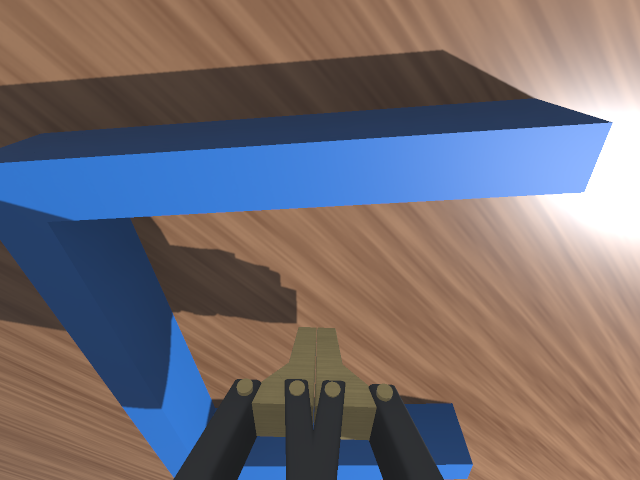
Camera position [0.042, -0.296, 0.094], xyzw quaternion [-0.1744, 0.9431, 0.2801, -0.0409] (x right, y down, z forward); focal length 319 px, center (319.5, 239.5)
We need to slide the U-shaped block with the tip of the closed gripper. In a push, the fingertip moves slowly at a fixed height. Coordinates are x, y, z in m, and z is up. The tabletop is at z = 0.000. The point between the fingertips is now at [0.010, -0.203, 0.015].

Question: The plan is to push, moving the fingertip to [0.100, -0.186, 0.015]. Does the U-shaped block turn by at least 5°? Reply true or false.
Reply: false

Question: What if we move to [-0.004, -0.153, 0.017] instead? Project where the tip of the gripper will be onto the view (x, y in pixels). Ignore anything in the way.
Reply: [307, 422]

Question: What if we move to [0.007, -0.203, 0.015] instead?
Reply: [323, 346]
